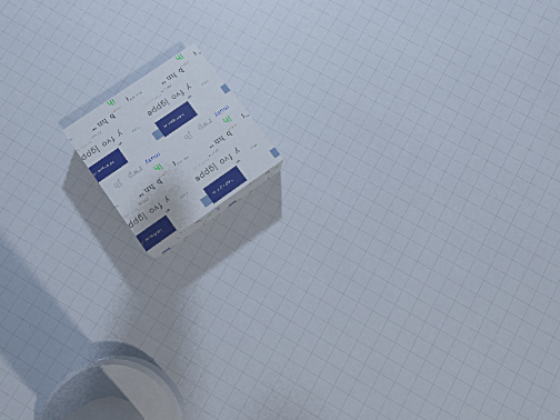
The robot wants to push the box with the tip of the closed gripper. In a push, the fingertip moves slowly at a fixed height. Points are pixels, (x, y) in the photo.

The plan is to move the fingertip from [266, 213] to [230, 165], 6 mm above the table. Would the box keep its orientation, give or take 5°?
No.
